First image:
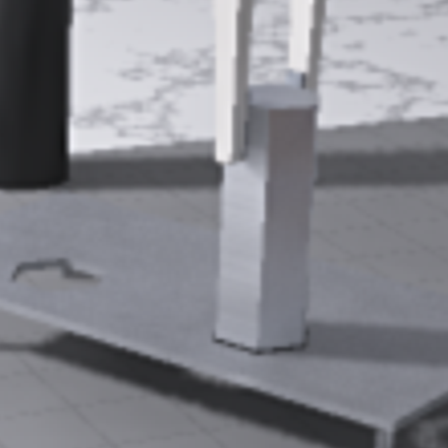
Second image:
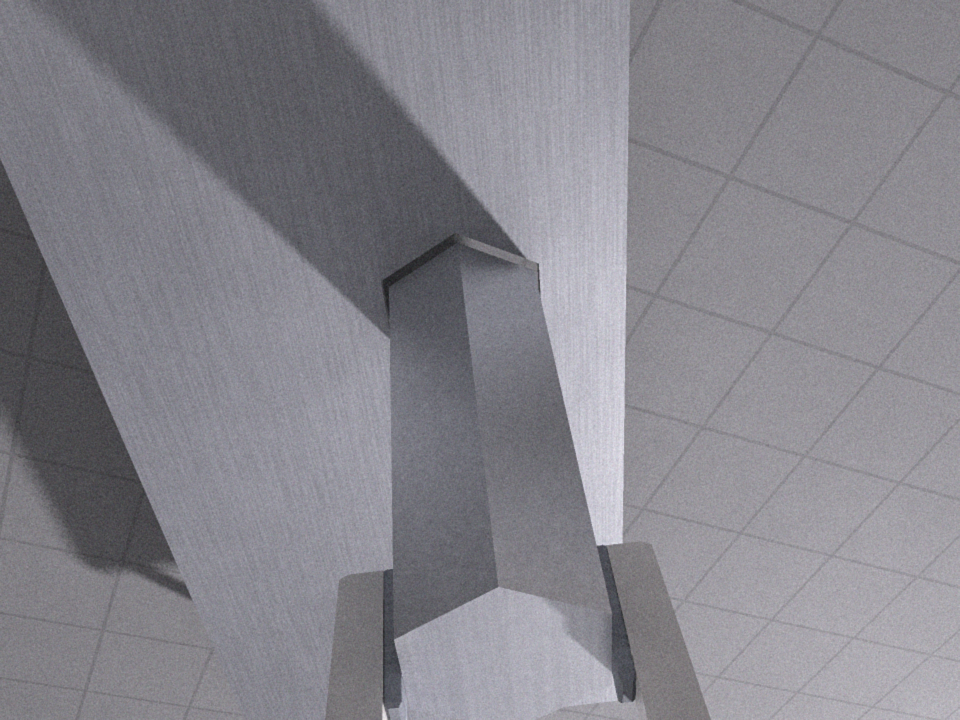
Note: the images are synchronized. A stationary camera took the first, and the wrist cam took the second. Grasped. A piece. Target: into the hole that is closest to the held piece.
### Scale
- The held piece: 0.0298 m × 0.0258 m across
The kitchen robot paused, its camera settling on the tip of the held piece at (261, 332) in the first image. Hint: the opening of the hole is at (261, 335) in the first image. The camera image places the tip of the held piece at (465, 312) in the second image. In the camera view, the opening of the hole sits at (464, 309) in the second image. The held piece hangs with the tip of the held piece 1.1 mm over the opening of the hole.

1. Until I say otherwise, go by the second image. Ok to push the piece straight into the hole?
Yes. It's lined up and straight, so push it straight in.

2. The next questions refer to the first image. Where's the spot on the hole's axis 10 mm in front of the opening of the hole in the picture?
(263, 304)

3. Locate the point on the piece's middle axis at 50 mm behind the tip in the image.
(269, 174)

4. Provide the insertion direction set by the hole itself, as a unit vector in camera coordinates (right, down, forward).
[-0.04, 0.92, 0.40]

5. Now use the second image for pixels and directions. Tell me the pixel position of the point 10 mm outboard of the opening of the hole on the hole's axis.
(467, 342)

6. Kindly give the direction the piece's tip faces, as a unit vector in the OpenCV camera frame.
[-0.08, -0.63, 0.78]

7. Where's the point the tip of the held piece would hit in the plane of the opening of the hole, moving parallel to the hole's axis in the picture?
(465, 309)

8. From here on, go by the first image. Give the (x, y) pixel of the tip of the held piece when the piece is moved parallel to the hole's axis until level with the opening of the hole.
(261, 335)
